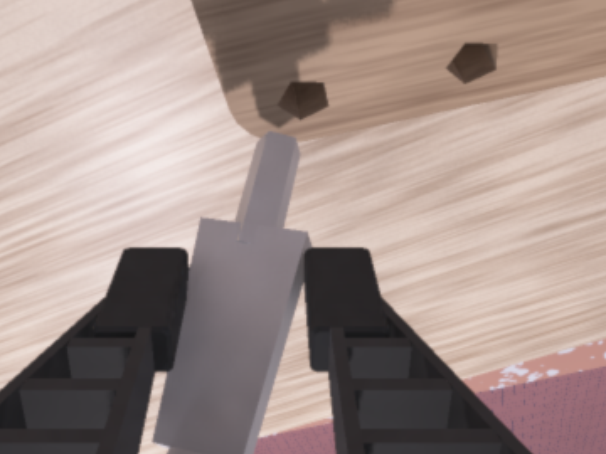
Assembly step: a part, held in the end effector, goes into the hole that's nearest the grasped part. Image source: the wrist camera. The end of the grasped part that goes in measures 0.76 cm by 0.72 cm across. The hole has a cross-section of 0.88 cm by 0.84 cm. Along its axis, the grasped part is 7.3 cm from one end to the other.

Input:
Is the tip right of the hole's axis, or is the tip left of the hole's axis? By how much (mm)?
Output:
left, 5 mm
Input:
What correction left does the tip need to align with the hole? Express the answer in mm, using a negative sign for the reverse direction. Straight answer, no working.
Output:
-5
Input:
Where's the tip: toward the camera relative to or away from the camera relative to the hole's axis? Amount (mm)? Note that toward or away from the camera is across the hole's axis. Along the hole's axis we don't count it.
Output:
away, 5 mm
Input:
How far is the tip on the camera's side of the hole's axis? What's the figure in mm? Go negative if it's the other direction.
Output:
-5
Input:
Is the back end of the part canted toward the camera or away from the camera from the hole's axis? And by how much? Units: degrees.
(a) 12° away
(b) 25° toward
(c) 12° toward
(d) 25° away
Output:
a
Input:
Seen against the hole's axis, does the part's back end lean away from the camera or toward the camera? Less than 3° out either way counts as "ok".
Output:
away
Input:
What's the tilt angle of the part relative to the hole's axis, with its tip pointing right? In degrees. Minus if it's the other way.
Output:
20
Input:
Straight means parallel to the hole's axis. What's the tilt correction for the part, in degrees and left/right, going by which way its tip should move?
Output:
20° left
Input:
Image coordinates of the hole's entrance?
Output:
[304, 99]
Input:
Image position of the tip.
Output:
[280, 143]
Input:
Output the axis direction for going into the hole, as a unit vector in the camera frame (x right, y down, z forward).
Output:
[-0.10, -0.65, 0.75]
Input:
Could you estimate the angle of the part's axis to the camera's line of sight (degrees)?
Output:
60°
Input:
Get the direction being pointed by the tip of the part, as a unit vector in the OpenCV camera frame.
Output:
[0.22, -0.80, 0.56]
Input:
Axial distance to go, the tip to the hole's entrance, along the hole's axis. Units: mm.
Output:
4 mm
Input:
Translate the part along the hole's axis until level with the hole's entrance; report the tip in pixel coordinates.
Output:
[277, 126]
